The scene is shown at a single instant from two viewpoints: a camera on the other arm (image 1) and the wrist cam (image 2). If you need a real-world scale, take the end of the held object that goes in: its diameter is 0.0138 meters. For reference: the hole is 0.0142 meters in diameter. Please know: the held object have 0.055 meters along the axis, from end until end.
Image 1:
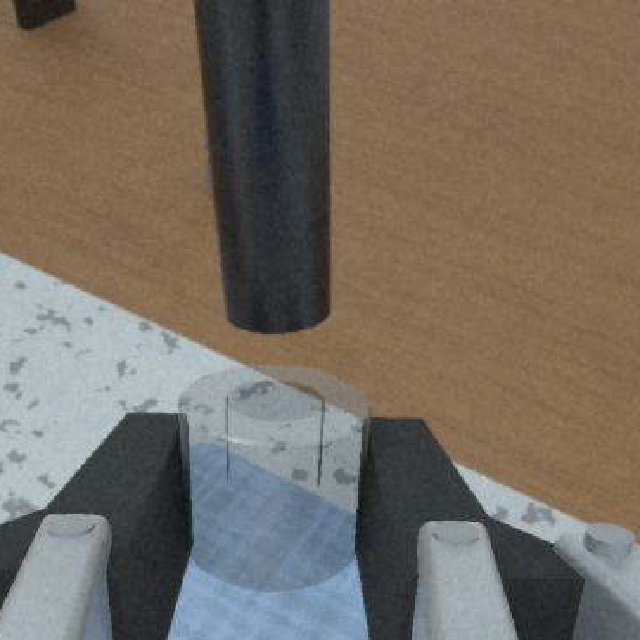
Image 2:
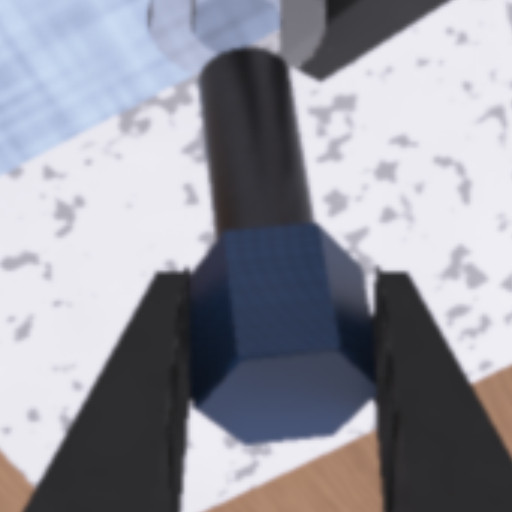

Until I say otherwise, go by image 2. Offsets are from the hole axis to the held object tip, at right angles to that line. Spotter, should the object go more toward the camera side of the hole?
No
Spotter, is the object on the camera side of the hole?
Yes
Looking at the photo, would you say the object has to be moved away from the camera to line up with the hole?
Yes
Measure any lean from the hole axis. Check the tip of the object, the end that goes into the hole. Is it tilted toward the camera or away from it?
Away from it
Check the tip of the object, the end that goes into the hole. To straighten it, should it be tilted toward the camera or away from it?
Toward the camera
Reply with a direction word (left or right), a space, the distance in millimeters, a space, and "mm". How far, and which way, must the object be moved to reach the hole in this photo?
left 1.3 mm
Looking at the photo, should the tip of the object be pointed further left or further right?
It should be pointed further right.
